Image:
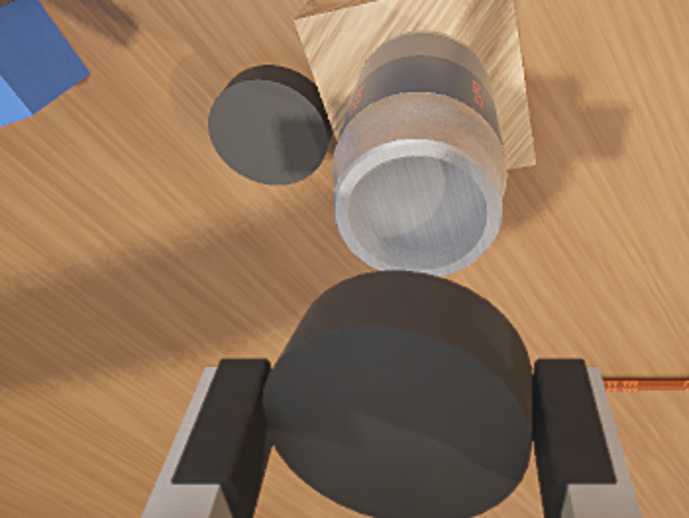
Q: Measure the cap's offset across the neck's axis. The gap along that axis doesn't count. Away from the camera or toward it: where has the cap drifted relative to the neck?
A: Away from it
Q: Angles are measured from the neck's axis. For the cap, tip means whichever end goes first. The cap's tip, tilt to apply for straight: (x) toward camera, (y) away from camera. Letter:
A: x
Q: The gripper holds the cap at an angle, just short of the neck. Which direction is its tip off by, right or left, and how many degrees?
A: Right, 9 degrees
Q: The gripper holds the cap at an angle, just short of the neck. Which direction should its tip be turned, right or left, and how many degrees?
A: Left, 9 degrees
